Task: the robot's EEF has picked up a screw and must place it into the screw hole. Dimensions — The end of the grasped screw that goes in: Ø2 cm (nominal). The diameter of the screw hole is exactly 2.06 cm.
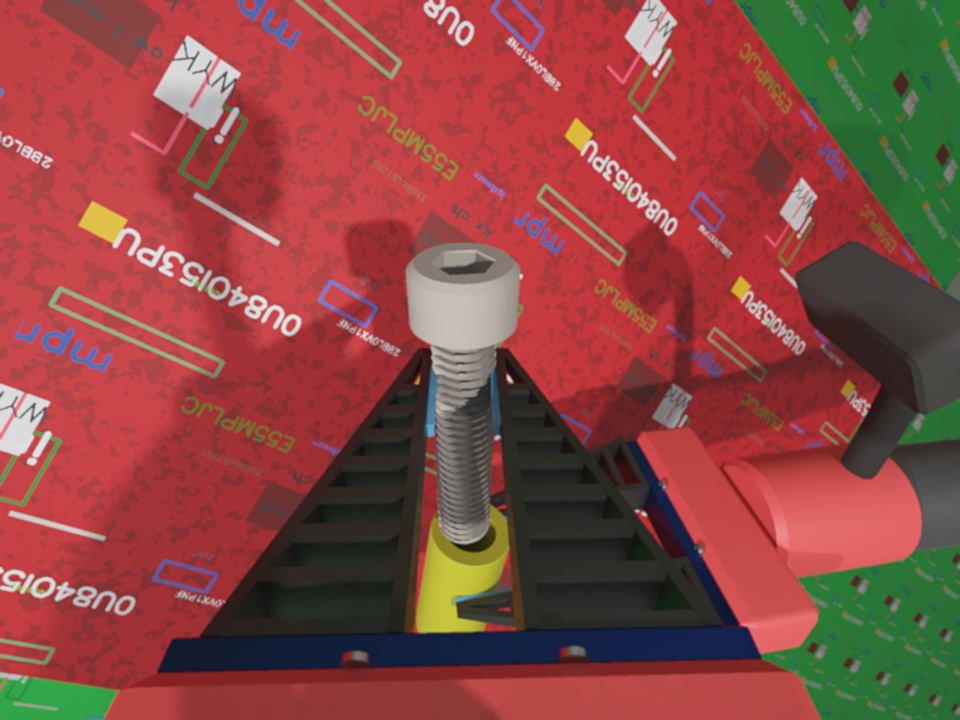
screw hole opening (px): (471, 530)
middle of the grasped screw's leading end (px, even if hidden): (464, 523)
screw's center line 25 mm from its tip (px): (464, 478)
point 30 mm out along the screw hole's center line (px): (483, 479)
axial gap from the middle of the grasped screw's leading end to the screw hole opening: 8 mm
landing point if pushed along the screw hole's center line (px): (461, 536)
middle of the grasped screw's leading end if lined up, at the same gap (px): (474, 516)
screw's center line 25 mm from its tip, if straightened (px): (474, 479)
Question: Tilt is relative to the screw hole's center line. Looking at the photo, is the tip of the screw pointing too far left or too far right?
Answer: It's pointing too far right.
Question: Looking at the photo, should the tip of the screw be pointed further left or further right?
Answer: It should be pointed further left.
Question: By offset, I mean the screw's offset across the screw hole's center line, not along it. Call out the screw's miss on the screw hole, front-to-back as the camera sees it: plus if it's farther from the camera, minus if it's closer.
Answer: -4 mm
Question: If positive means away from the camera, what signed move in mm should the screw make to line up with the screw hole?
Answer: +4 mm
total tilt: 8.1°
